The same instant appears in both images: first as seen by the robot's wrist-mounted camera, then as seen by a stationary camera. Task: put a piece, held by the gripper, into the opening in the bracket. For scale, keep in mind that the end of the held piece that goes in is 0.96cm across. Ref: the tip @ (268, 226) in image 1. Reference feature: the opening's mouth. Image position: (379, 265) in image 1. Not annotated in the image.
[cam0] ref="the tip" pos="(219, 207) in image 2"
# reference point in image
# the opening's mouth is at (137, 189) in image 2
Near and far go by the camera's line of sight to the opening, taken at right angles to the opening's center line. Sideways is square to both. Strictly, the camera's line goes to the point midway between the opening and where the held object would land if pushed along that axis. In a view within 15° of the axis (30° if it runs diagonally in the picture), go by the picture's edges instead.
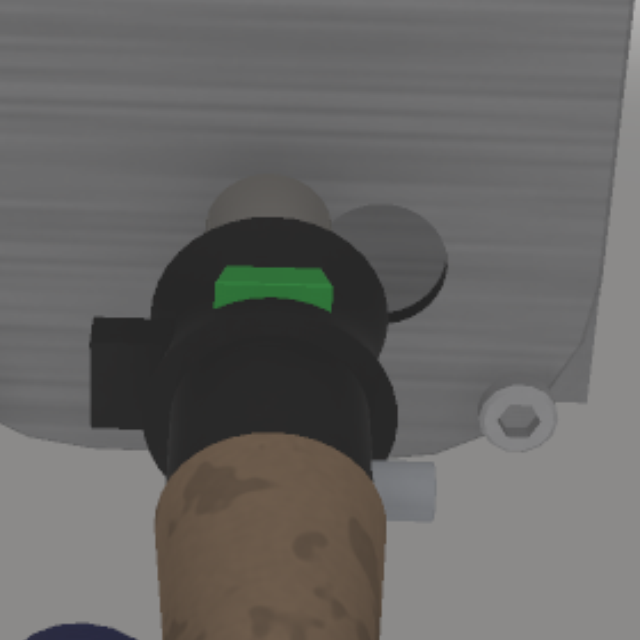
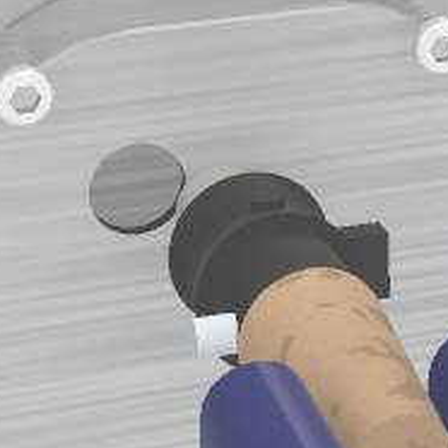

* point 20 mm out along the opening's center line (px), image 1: (388, 396)
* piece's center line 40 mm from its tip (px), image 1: (270, 555)
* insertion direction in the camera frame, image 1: [0.08, -0.45, 0.89]
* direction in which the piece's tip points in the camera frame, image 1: [0.06, -0.51, 0.86]
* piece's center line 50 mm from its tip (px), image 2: (351, 395)
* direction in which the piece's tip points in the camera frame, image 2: [-0.34, -0.22, 0.91]
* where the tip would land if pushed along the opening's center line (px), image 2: (218, 205)
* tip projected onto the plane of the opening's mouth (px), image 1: (268, 224)
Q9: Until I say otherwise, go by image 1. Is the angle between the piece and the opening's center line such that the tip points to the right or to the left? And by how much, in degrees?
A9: left, 1°
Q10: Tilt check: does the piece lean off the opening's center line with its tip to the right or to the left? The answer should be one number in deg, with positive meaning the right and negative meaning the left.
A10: -1
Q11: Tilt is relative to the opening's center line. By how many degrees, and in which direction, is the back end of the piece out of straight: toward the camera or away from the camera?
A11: 4°, away from the camera
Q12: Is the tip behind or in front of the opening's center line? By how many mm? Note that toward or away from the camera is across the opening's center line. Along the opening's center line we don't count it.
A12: in front, 3.7 mm
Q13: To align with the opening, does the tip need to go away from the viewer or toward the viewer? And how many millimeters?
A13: away, 3.7 mm
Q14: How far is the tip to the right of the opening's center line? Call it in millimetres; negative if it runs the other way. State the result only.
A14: -8.4
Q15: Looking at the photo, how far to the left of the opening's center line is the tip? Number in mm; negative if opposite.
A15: 8.4
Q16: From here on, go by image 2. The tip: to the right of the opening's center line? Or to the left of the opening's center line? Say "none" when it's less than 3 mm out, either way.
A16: right
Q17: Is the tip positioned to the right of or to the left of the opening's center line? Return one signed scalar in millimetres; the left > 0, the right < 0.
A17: -6.2
